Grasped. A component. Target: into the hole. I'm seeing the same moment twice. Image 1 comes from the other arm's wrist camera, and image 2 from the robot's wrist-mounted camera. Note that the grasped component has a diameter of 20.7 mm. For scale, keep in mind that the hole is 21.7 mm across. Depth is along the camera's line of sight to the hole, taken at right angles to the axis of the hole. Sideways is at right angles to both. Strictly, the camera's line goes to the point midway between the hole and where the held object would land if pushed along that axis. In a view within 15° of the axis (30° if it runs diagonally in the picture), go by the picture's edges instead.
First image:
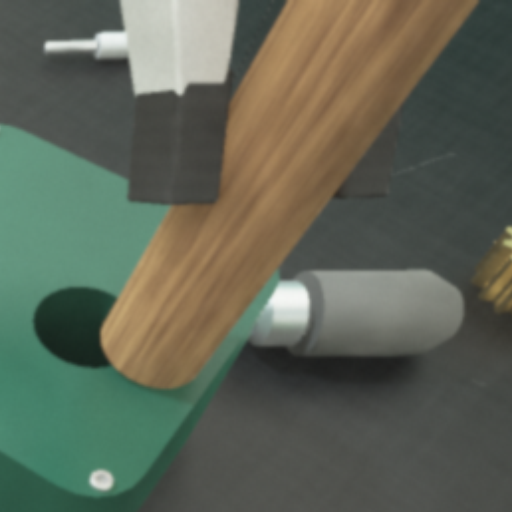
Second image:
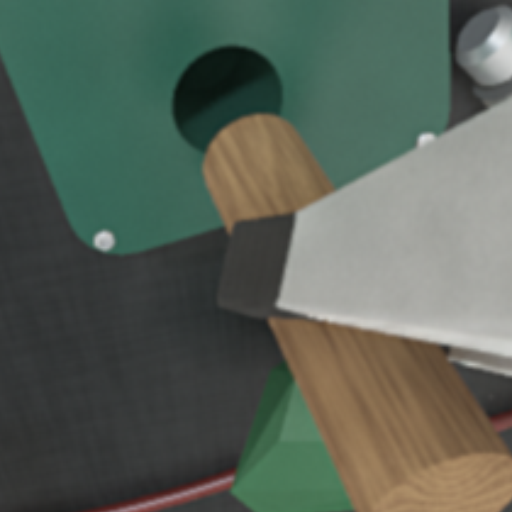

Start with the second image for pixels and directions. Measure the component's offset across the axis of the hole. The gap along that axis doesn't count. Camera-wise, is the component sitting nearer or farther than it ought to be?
farther
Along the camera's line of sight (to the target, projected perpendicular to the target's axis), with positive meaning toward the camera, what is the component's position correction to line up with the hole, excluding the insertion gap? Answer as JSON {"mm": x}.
{"mm": 13.2}
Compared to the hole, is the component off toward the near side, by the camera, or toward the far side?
Toward the far side, 13.2 mm.
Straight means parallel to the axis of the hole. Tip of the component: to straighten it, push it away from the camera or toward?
Away
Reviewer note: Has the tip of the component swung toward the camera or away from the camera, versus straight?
The tip has swung 6° toward the camera.
